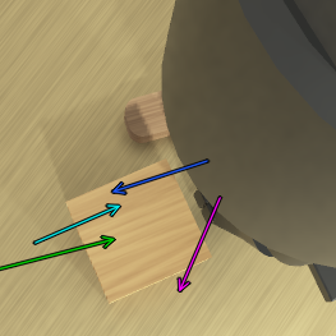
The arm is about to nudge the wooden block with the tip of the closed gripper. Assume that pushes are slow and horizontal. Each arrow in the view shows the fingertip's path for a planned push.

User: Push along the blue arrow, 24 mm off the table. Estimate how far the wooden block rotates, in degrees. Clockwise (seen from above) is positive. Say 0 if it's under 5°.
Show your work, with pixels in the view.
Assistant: The push goes from [207, 161] to [113, 191].
In the view, it goes mostly left.
The center of mass is at [135, 235].
The push's line passes above the center of mass.
Pushing left, above the center of mass, turns it counterclockwise.
Answer: -40
